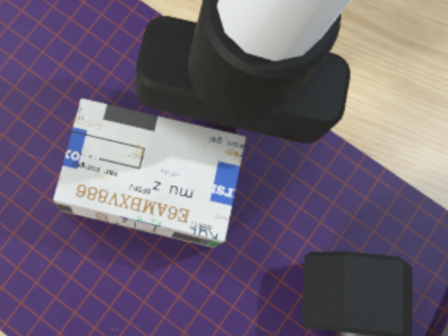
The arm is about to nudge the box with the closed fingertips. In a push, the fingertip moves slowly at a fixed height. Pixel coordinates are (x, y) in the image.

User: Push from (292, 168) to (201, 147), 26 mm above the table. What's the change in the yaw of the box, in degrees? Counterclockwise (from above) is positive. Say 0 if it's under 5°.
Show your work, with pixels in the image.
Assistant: In the image, it goes mostly left.
The center of mass is at (149, 175).
The push's line passes above the center of mass.
Pushing left, above the center of mass, turns it counterclockwise.
Answer: 15
